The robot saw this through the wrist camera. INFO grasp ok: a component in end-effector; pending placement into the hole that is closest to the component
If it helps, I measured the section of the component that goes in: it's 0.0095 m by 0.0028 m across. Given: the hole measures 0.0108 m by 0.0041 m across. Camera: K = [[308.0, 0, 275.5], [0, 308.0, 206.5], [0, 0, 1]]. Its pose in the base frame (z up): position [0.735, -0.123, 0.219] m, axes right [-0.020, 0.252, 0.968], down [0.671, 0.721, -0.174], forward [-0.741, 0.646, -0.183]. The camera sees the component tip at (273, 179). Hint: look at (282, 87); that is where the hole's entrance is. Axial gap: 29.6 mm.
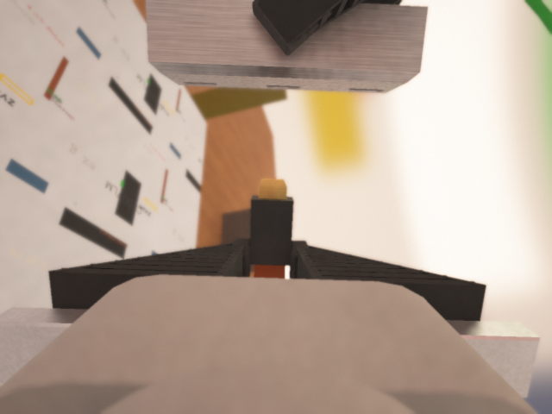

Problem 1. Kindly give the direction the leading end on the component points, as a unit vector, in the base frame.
[-0.50, -0.83, 0.25]
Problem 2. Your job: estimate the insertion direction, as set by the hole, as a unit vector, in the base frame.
[-0.52, -0.82, 0.24]
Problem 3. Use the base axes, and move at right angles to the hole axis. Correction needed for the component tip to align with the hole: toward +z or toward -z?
+z
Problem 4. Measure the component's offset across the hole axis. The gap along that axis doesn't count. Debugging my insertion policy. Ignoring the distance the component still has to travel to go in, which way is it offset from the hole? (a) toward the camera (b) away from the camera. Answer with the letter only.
a
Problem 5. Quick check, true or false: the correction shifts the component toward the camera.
False
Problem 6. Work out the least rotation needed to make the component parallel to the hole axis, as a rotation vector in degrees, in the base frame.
[0, 0, -1]
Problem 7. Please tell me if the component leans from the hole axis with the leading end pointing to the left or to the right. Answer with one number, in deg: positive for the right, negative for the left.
0.2
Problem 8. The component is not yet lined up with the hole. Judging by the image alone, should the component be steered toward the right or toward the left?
Toward the right
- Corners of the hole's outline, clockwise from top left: (266, 85), (300, 86), (299, 89), (266, 87)
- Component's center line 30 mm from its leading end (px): (270, 264)
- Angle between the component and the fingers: 91.2 degrees
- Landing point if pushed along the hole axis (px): (276, 85)
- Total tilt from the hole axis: 1.2 degrees
